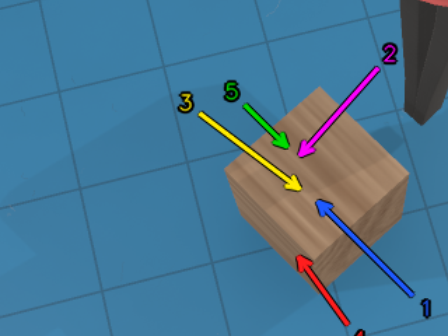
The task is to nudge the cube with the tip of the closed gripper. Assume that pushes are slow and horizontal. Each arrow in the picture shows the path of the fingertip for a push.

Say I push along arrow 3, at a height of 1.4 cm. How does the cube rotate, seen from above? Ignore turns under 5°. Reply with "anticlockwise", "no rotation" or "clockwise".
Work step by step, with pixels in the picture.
The push goes from (200, 114) to (298, 188).
In the picture, it goes mostly right.
The center of mass is at (319, 195). Projected to the push's height, it's at (320, 206).
The push's line passes through the center of mass.
Pushing right, through the center of mass, slides it with almost no turn.
Answer: no rotation
